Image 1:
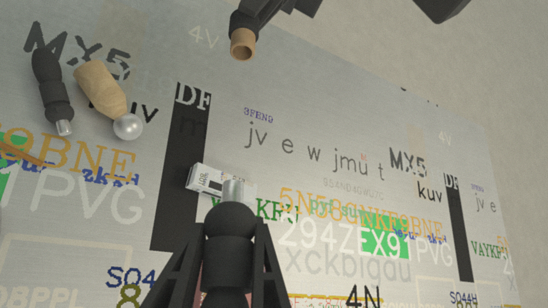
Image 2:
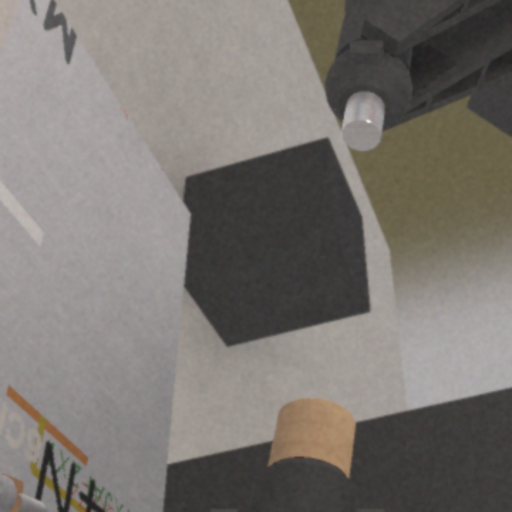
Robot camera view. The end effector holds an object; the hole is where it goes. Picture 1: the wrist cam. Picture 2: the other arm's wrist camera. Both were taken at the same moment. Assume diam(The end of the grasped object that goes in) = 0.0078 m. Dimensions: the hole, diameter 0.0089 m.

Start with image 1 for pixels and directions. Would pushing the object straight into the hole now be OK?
Yes. It's lined up and straight, so slide it straight in.
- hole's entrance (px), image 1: (242, 52)
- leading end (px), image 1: (233, 183)
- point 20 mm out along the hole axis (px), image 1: (240, 86)
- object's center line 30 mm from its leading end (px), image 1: (227, 269)
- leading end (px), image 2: (361, 135)
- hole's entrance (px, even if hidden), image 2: (316, 418)
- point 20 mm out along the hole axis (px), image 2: (333, 315)
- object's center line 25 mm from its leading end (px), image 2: (372, 62)
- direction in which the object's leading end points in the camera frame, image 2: [-0.08, 0.76, -0.64]
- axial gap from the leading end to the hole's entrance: 66.5 mm
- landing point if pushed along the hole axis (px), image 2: (316, 418)
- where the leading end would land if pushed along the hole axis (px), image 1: (242, 52)
